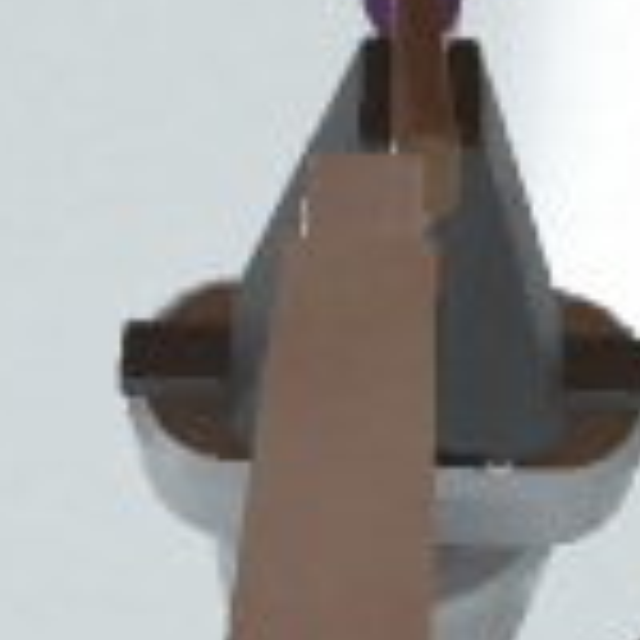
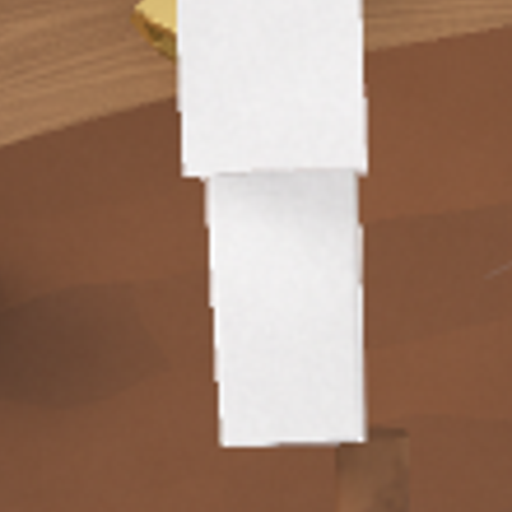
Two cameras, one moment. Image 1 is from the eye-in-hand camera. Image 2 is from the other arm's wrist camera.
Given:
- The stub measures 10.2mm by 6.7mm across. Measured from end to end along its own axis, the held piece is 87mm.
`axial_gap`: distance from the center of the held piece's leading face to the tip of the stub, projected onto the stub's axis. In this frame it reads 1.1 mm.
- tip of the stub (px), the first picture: [429, 177]
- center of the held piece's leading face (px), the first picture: [366, 212]
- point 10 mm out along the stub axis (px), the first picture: [432, 220]
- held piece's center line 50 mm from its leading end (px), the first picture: [341, 549]
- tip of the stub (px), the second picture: [372, 432]
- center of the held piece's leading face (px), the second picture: [298, 426]
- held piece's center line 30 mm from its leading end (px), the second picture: [283, 85]
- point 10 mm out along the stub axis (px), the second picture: [372, 324]
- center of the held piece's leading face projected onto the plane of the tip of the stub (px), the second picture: [299, 438]
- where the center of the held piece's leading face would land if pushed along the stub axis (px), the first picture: [366, 208]

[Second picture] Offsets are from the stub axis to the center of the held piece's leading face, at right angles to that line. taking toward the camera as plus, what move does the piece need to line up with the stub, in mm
-4 mm

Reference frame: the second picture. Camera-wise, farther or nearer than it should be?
Nearer

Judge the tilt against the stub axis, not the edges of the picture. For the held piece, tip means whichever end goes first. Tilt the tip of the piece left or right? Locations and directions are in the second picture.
Left

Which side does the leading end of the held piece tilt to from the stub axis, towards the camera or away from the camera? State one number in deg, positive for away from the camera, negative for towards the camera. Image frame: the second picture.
+6

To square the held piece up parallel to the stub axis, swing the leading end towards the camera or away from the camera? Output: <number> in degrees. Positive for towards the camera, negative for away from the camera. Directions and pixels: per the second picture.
+6

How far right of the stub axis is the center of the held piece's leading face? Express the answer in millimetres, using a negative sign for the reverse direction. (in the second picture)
-7

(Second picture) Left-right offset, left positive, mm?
7 mm

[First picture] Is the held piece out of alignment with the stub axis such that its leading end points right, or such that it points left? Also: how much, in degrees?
right, 2°
